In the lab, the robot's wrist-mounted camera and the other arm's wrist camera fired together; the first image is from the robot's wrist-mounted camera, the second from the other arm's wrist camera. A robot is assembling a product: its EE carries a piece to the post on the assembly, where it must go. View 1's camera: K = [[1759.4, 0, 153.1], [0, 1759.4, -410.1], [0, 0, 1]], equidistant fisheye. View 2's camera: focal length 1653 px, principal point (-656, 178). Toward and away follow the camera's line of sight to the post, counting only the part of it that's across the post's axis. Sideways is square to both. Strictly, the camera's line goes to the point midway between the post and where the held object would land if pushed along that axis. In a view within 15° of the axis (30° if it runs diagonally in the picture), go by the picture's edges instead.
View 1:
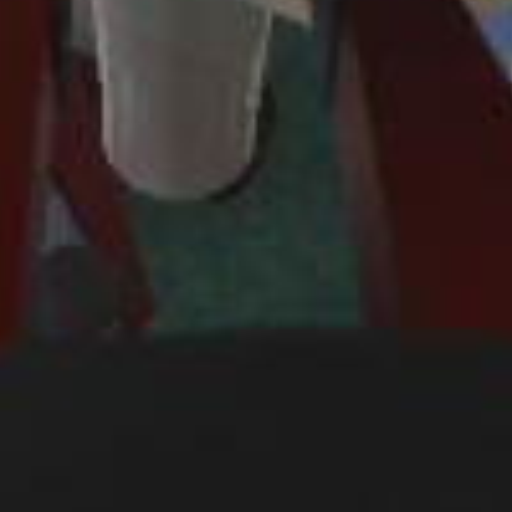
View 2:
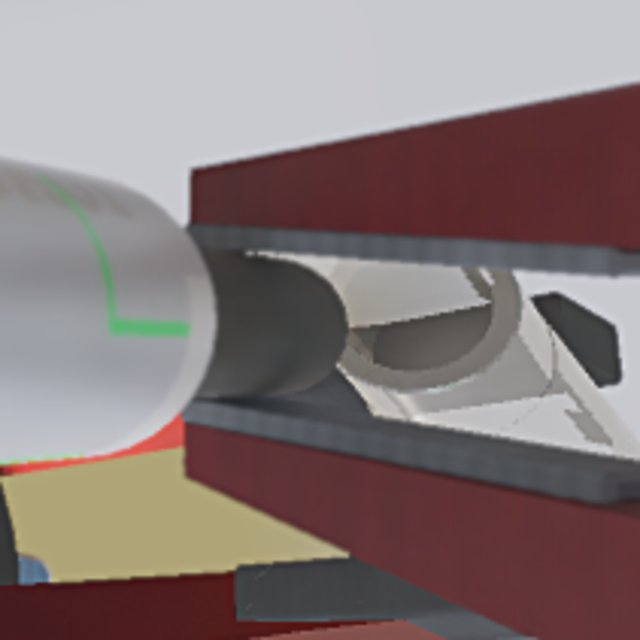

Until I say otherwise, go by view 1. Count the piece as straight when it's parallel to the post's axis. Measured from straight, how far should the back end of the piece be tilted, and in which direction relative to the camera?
12°, away from the camera
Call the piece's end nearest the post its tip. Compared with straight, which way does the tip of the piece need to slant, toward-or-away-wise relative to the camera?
Toward the camera
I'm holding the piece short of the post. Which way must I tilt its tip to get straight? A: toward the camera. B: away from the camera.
A
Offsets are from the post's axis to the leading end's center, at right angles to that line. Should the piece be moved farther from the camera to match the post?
No
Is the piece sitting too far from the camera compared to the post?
Yes
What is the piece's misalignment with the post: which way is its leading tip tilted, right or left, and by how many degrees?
Right, 17 degrees
